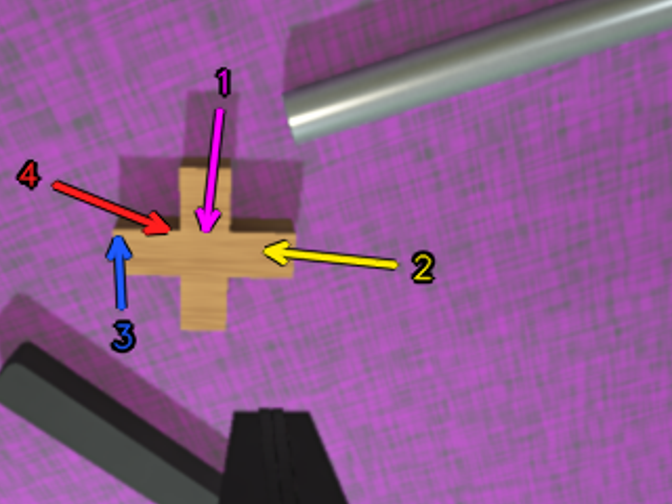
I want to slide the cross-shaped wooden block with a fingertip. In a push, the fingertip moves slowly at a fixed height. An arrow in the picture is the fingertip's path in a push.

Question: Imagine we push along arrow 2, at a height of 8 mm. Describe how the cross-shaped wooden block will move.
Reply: It slides along with almost no turn.

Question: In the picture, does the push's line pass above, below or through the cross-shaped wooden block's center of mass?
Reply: Through it

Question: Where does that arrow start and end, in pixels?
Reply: From (394, 264) to (267, 251)
